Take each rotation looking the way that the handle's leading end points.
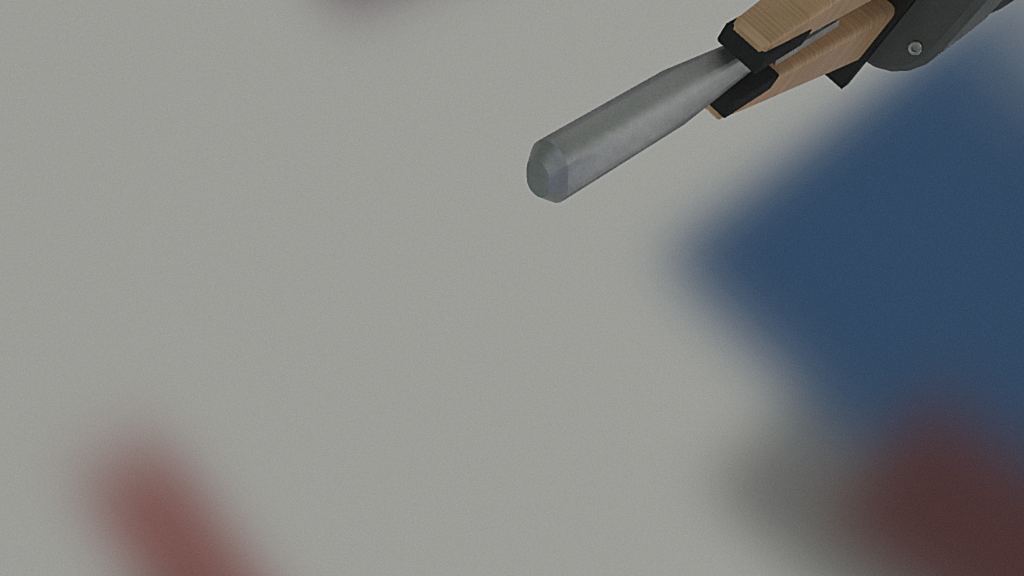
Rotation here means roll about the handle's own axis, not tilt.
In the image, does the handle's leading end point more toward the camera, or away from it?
Toward
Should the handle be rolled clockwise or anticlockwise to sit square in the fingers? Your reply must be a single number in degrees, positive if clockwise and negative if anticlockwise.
-24
